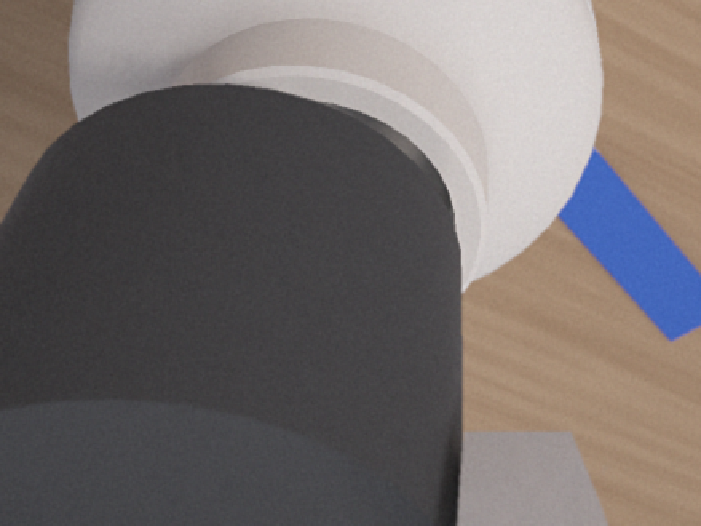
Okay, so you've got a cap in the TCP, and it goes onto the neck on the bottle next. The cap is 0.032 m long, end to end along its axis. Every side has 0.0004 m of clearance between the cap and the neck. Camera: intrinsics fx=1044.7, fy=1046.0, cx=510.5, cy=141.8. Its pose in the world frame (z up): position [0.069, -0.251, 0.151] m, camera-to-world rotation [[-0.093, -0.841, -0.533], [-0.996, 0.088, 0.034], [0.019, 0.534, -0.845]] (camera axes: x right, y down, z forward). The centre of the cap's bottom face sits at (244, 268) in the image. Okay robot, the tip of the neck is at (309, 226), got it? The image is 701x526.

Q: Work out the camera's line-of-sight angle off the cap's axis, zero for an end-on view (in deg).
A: 42
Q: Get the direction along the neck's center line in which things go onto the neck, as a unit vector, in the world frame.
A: [0.00, 0.00, -1.00]
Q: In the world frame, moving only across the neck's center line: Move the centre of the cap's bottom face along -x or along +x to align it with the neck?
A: -x
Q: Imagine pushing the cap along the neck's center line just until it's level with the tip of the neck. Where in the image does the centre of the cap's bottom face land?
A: (259, 218)
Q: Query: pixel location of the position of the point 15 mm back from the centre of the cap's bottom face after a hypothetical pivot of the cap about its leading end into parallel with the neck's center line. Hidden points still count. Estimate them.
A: (204, 397)
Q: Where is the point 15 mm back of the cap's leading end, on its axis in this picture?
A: (210, 402)
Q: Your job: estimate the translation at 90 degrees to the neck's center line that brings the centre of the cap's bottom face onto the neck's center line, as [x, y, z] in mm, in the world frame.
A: [-1.5, -4.3, 0.0]
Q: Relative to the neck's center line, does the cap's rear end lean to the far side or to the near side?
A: far side
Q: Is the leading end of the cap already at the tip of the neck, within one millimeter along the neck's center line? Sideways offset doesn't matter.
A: no
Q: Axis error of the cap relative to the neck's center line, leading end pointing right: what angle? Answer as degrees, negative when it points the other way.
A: -2
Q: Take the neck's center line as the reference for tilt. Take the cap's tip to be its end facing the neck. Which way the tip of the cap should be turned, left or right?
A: It should be turned to the right.
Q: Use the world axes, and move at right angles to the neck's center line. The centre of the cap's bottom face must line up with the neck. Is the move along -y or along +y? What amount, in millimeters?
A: 4.3 mm -y
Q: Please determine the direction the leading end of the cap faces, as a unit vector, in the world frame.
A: [0.04, 0.02, -1.00]
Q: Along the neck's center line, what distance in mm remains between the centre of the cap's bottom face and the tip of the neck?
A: 7.3 mm
